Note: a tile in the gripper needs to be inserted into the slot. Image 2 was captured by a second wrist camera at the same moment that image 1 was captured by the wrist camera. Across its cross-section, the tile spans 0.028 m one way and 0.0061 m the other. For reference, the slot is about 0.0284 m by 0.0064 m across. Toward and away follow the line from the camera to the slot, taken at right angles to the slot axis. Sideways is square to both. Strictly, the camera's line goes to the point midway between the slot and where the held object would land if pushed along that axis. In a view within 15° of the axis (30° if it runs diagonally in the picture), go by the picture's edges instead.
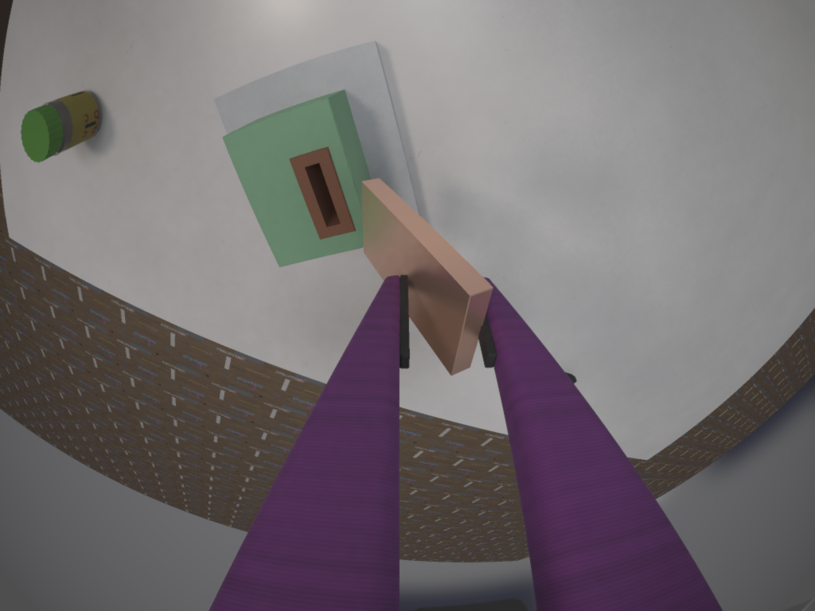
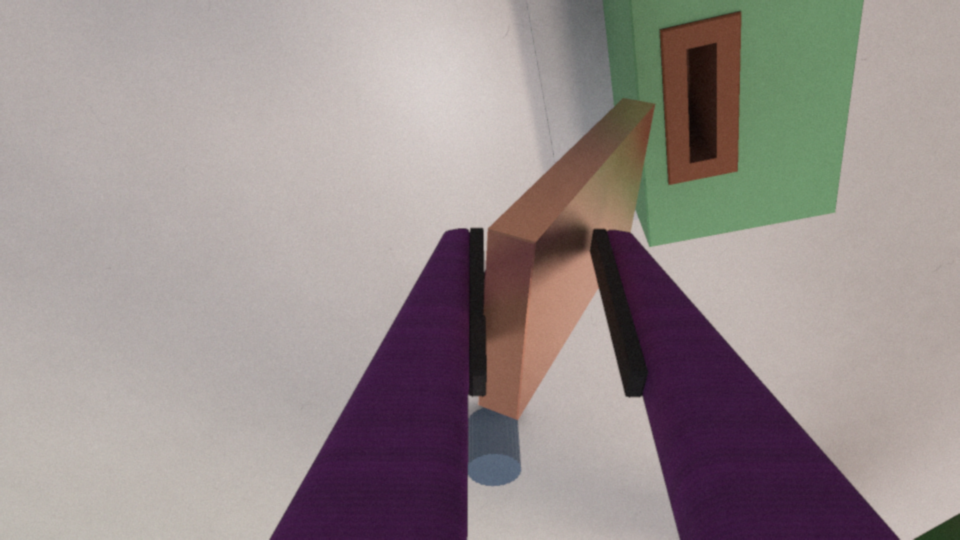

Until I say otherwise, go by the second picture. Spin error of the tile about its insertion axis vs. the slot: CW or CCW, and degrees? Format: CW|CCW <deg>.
CW 14
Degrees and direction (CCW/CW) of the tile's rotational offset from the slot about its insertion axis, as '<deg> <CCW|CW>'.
14 CW
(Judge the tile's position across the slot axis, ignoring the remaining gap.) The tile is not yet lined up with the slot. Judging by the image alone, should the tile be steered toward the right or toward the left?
Toward the right
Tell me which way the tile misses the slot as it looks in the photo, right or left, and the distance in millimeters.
Left, 19.2 millimeters
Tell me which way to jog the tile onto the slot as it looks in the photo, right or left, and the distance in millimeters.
Right, 19.2 millimeters
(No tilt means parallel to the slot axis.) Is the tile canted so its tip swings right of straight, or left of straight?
Right
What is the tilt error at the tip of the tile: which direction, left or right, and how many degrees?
Right, 18°
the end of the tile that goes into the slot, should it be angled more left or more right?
left
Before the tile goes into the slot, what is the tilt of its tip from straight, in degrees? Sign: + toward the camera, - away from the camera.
-21°
